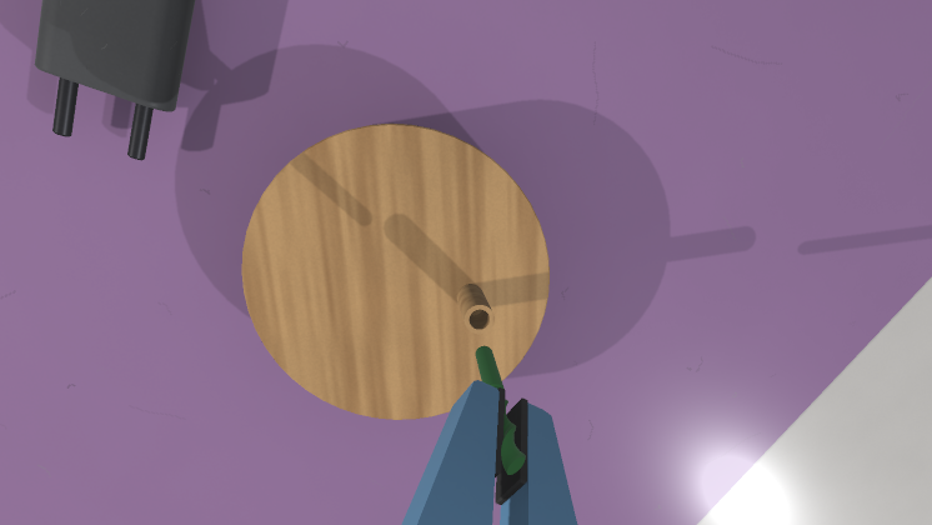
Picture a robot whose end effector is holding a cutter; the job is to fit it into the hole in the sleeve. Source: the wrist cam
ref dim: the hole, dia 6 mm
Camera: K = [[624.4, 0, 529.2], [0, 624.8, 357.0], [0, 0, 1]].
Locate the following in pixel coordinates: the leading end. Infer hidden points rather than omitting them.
(483,353)
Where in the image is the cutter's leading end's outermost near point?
(481,347)
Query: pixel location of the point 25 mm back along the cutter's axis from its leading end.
(495,392)
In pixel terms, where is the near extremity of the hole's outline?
(476,310)
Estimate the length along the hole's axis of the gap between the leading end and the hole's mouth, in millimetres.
10.4 mm
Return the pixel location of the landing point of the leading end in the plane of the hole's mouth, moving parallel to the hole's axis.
(479,341)
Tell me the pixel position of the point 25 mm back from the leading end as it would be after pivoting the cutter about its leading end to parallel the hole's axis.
(497,389)
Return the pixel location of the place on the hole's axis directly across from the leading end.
(484,330)
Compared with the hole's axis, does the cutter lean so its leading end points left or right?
right
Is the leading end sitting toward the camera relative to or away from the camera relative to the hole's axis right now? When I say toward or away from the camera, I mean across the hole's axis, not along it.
away
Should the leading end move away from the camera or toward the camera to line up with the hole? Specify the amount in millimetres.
toward, 6.0 mm
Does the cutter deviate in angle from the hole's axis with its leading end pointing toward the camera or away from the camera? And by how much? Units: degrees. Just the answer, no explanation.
toward, 1 deg
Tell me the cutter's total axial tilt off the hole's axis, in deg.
2 deg
